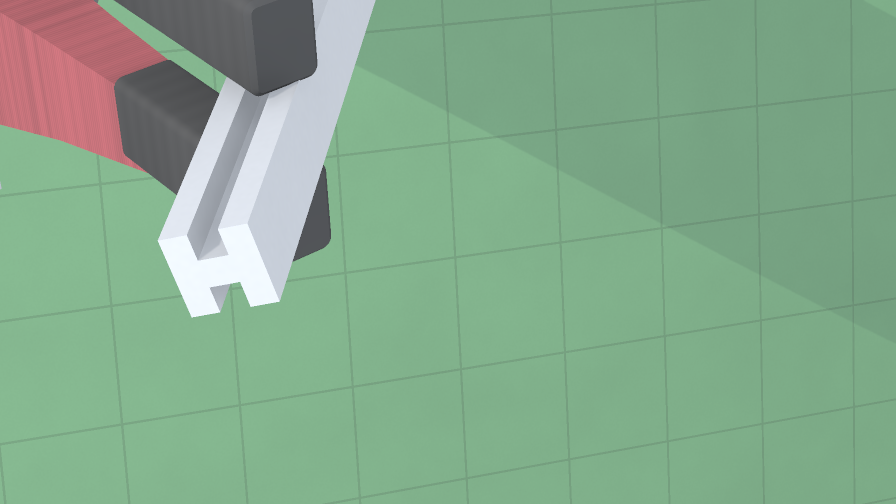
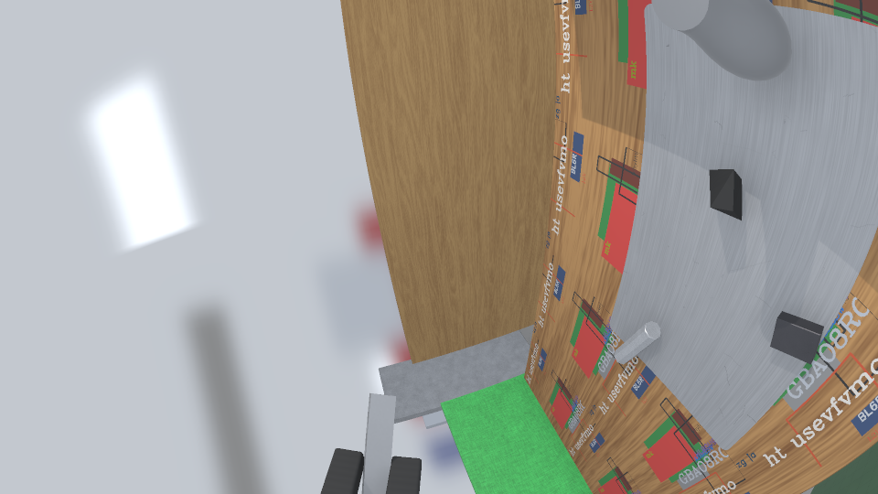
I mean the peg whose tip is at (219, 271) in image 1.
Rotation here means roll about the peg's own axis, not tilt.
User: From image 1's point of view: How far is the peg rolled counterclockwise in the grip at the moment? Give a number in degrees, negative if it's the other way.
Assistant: 15
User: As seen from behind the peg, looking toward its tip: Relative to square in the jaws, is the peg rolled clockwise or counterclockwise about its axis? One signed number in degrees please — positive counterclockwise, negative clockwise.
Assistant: -15
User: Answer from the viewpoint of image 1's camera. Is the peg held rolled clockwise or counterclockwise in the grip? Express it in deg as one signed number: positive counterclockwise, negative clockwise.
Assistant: 15
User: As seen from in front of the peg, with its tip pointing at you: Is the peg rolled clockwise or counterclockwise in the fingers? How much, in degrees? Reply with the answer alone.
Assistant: Counterclockwise, 15°
